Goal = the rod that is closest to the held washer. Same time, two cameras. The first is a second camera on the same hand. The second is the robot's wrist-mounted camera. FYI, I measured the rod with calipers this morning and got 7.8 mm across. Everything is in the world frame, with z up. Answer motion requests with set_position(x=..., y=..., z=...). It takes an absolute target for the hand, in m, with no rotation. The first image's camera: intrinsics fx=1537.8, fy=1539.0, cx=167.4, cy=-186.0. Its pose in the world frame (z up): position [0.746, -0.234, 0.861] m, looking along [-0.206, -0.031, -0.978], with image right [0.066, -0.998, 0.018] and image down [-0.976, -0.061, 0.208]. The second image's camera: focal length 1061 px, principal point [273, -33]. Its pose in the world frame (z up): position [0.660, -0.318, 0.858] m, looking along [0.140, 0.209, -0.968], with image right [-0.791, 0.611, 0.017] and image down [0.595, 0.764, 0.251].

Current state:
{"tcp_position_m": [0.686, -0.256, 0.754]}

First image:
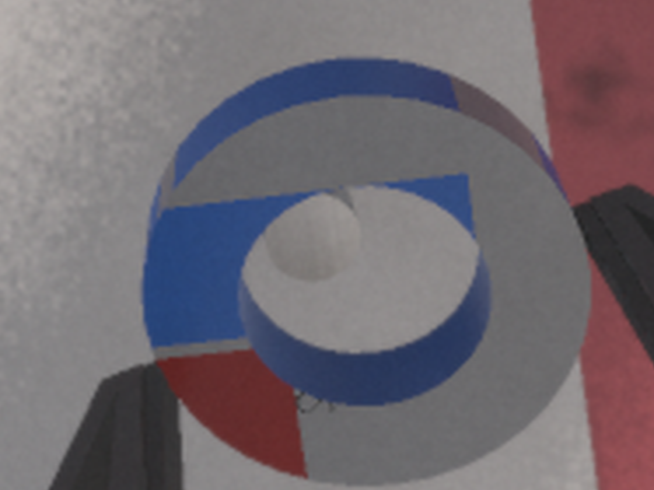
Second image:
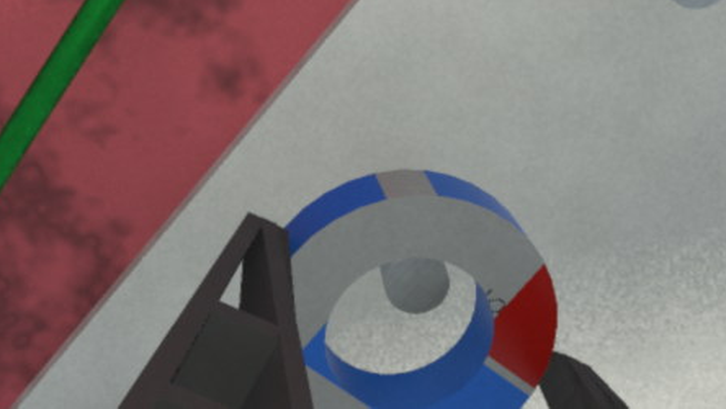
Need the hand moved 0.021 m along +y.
set_position(x=0.686, y=-0.235, z=0.754)
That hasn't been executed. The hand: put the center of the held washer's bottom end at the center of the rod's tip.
set_position(x=0.684, y=-0.253, z=0.749)
